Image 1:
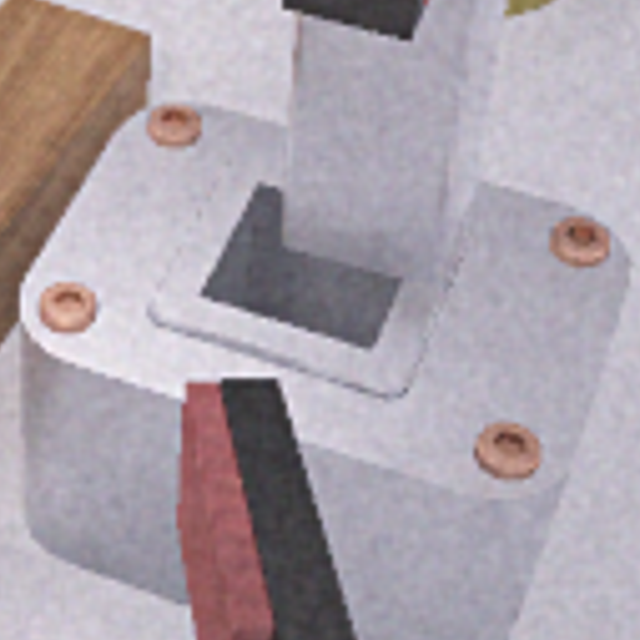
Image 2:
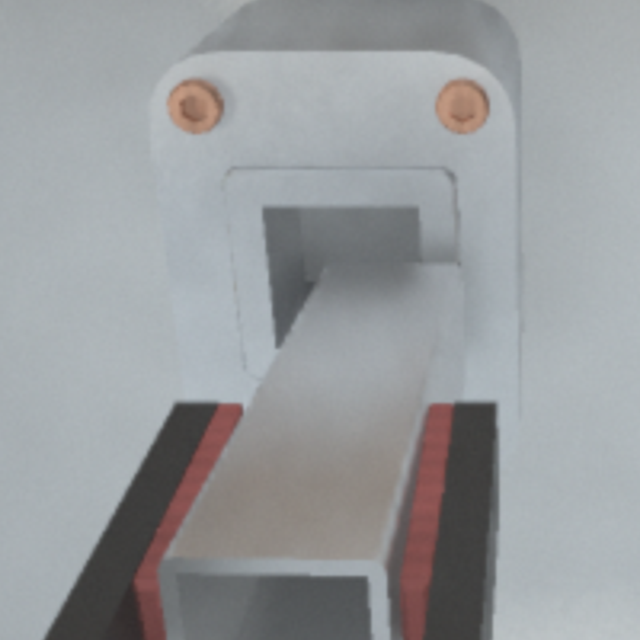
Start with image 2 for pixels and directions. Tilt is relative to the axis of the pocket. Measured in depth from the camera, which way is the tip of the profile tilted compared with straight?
Away from the camera
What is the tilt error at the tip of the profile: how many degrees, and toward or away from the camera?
2° away from the camera
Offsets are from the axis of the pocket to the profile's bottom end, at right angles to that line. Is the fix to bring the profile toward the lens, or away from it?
Toward the lens, 2.3 mm.
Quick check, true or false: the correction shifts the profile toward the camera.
True
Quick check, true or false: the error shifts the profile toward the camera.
False
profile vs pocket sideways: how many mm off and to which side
6.8 mm, right
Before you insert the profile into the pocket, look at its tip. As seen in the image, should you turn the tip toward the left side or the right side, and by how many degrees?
The left side, 2 degrees
